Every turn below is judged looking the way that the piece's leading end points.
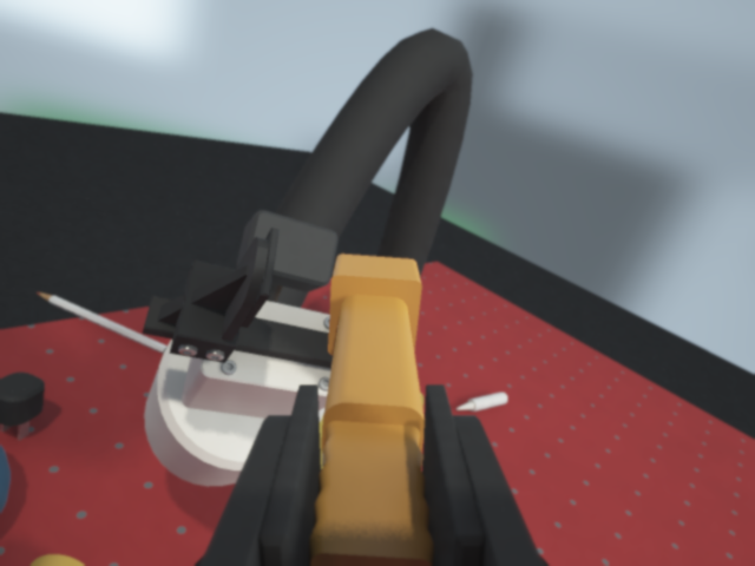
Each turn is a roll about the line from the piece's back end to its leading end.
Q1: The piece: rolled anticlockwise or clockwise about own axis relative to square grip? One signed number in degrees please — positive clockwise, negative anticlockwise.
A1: 4
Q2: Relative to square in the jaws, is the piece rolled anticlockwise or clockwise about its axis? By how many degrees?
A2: clockwise, 4 degrees
